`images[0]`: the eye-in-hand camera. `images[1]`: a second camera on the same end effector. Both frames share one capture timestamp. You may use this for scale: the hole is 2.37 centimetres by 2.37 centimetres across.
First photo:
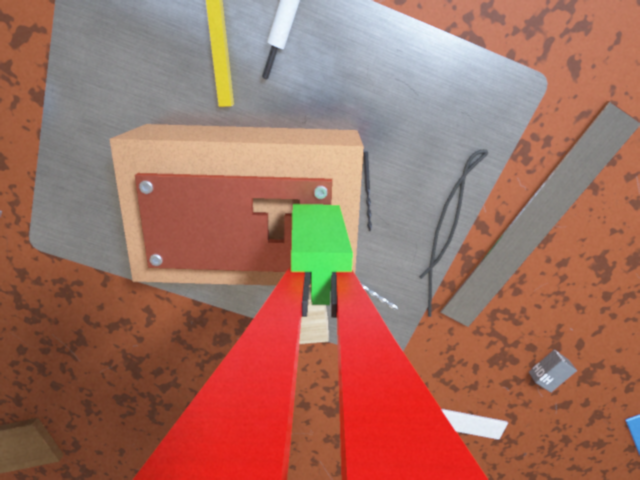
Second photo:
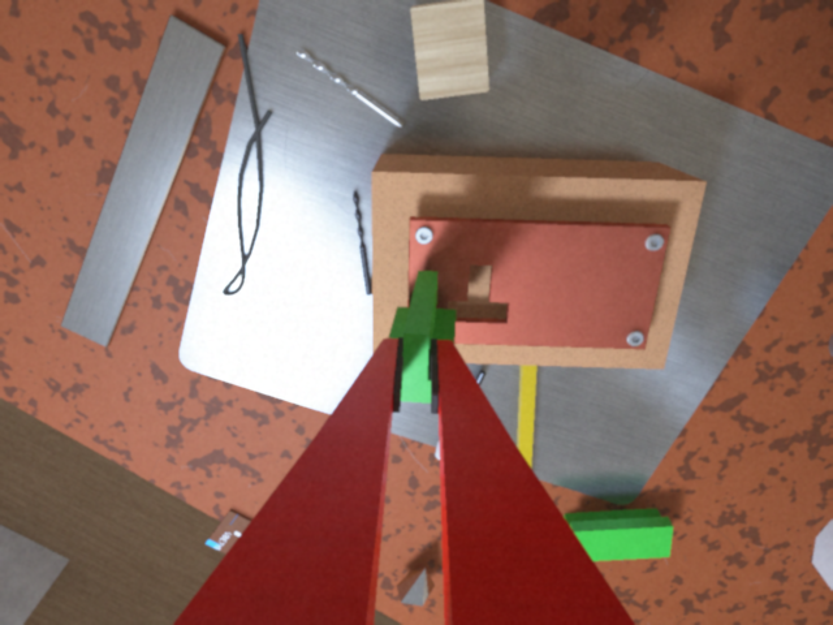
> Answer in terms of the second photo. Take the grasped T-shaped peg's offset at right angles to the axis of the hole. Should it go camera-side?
No.

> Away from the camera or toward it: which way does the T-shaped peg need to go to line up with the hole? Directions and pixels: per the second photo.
away

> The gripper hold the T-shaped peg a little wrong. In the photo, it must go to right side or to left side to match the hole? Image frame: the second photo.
Right side

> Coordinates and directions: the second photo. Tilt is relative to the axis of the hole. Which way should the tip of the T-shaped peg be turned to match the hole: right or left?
Left

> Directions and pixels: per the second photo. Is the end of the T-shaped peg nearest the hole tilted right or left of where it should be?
right

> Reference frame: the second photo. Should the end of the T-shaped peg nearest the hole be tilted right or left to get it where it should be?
left
